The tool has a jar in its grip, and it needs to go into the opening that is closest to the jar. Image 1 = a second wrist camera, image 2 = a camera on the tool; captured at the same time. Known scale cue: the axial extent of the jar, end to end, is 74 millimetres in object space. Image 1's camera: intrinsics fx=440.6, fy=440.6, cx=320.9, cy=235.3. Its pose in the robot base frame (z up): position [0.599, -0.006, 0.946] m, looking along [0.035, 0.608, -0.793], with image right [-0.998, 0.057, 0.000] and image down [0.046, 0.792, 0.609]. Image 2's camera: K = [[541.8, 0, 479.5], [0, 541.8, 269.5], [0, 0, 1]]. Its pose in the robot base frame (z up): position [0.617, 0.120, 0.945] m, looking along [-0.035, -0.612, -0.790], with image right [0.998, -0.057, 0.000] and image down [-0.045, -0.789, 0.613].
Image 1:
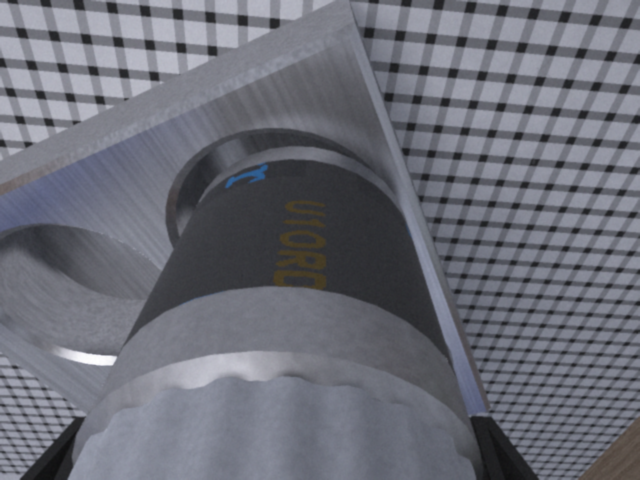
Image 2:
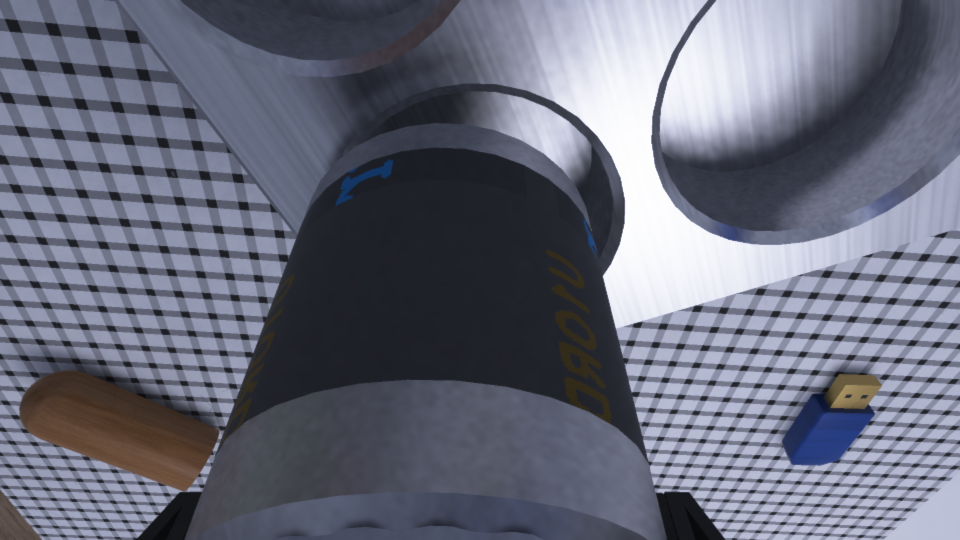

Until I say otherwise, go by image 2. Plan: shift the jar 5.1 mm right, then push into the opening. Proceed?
Not yet. Tilt the jar's back end 6° closer to the camera, pivoting on its leading end. Then make that move, and push it straight in.
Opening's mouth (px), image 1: (281, 234)
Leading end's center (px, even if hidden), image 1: (300, 245)
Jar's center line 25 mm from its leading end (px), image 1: (294, 313)
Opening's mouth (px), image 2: (476, 230)
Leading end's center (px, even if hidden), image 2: (449, 243)
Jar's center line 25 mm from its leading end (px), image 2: (444, 347)
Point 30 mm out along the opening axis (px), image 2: (475, 339)
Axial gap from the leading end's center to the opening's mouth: 4.4 mm
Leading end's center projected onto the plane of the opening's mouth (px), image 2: (450, 230)
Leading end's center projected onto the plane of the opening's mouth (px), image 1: (301, 234)
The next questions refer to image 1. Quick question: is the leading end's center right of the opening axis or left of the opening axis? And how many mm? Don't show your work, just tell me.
5.1 mm right
